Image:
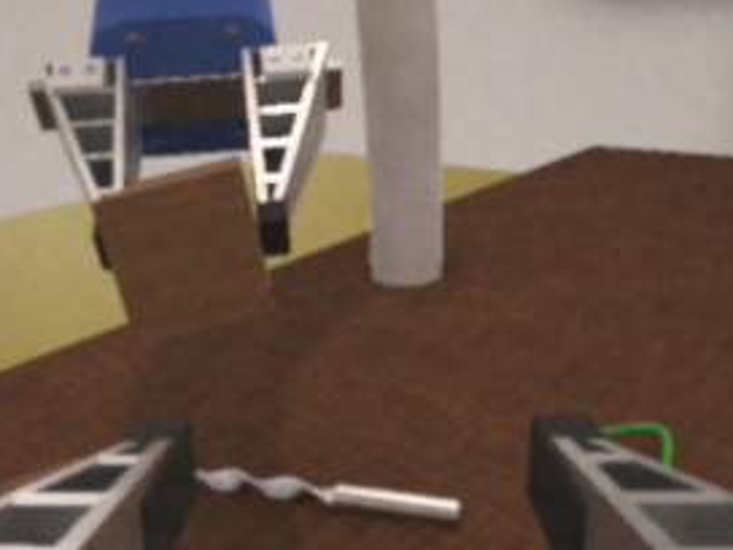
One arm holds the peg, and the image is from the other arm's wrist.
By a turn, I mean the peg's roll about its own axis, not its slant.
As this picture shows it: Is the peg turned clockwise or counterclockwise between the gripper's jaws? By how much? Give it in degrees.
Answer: counterclockwise, 9.0°
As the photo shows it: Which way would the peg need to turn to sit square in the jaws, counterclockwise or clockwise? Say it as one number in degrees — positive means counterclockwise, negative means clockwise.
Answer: -9.0
